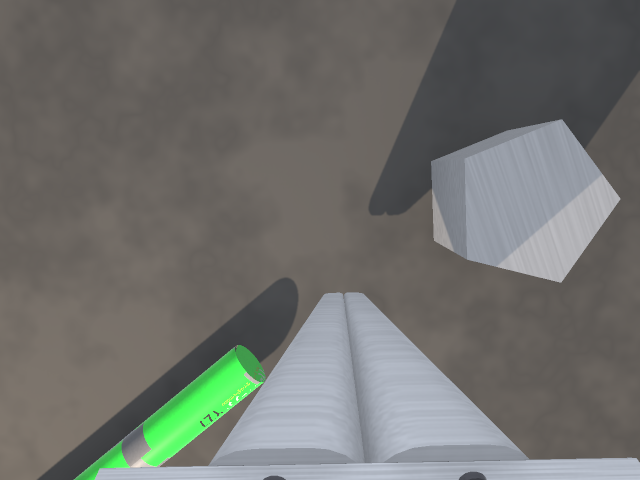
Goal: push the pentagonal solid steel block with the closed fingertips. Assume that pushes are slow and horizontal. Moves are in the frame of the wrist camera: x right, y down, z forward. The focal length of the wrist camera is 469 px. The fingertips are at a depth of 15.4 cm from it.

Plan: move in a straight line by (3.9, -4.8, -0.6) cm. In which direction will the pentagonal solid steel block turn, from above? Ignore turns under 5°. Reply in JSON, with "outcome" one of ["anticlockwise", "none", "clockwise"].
{"outcome": "clockwise"}
